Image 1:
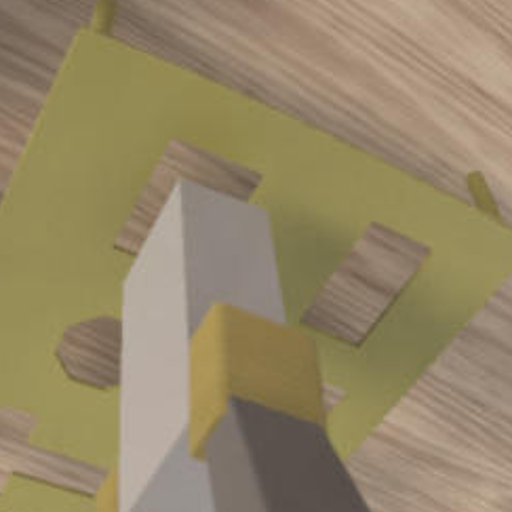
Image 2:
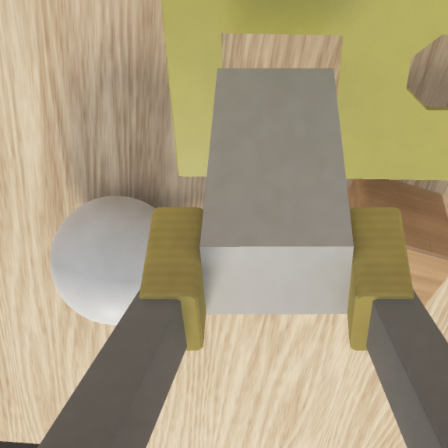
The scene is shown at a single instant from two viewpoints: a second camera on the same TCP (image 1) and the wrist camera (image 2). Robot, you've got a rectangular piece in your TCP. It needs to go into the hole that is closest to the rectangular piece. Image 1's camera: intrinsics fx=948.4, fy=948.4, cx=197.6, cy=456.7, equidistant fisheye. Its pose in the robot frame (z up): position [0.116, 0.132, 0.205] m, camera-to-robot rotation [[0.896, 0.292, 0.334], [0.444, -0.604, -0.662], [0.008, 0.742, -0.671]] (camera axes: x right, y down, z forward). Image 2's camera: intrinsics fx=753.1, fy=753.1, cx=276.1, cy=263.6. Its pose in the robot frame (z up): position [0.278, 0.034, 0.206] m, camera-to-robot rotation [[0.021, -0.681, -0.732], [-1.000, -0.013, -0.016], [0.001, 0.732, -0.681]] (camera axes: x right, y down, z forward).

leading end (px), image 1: (193, 247)
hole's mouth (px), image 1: (187, 212)
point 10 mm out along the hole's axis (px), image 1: (187, 238)
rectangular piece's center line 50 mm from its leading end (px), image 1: (204, 427)
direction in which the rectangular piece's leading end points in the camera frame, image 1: [-0.04, -0.75, 0.65]
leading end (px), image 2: (275, 101)
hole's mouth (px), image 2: (281, 71)
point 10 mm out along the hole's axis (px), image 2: (281, 92)
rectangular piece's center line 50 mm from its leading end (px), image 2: (276, 235)
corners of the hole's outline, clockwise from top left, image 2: (220, 33), (343, 35), (336, 106), (223, 104)
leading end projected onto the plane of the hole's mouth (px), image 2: (275, 69)
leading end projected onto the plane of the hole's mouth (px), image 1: (192, 208)

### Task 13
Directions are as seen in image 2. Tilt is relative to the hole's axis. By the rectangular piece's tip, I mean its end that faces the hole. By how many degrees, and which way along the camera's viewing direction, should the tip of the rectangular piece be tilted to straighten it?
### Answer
2° toward the camera

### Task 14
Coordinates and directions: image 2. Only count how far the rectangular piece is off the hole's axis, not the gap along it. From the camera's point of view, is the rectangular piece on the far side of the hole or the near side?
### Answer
The near side

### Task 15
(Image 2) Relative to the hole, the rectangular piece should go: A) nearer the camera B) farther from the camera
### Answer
B

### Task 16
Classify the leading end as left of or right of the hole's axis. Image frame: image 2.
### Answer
left

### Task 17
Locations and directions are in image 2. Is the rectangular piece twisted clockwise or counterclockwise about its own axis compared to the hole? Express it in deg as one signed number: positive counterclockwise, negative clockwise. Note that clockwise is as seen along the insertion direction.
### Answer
1

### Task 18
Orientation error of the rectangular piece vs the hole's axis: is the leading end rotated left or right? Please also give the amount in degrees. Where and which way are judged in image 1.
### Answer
left, 2°

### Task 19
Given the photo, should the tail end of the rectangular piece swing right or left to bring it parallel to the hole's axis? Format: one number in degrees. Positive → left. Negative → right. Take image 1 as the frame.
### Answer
2

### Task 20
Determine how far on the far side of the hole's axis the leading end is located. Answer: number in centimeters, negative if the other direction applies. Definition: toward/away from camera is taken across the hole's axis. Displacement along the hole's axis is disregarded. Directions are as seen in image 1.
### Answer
-0.1

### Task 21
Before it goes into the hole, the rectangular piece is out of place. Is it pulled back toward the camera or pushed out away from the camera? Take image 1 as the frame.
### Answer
Pulled back
